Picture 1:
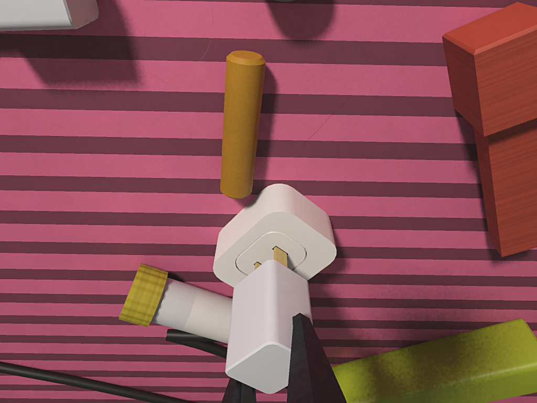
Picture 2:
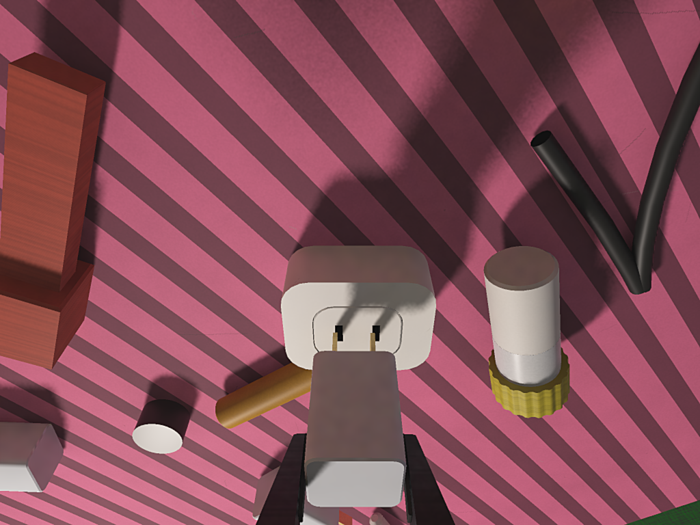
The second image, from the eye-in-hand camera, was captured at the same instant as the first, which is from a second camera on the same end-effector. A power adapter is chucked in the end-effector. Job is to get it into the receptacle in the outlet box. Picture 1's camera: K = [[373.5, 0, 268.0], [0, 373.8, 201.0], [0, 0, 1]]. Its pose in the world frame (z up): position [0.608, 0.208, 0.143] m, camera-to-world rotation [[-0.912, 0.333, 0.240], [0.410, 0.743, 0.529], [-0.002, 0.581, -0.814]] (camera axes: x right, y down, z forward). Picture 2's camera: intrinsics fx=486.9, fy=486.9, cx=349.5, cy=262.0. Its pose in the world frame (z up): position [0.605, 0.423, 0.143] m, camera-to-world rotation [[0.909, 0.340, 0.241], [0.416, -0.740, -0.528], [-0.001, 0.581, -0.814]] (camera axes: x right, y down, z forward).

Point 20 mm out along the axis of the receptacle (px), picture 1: [270, 293]
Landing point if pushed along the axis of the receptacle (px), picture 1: [270, 256]
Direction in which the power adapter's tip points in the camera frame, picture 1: [0.00, -0.58, 0.81]
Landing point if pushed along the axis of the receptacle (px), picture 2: [353, 336]
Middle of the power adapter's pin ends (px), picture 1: [270, 258]
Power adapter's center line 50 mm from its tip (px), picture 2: [354, 474]

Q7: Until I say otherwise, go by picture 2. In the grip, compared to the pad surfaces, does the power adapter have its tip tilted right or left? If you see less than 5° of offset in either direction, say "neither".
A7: neither
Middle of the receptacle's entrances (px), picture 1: [270, 259]

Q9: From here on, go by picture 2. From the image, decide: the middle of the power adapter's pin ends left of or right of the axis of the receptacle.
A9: Left

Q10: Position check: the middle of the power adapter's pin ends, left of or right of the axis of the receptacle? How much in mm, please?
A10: Left, 1 mm
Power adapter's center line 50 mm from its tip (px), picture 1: [270, 362]

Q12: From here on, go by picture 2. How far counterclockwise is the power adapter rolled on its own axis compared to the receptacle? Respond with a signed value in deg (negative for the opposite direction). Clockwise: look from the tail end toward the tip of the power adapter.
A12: 0
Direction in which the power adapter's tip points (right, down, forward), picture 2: [0.00, -0.58, 0.81]

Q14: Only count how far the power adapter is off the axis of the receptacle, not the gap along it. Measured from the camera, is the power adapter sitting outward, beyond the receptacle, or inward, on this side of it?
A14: Outward
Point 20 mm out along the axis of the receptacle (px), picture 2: [358, 378]
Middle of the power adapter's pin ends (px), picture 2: [353, 338]
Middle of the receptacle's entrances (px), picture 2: [357, 333]

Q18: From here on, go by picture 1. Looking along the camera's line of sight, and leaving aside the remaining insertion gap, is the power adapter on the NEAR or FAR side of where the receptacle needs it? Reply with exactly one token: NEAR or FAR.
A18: NEAR
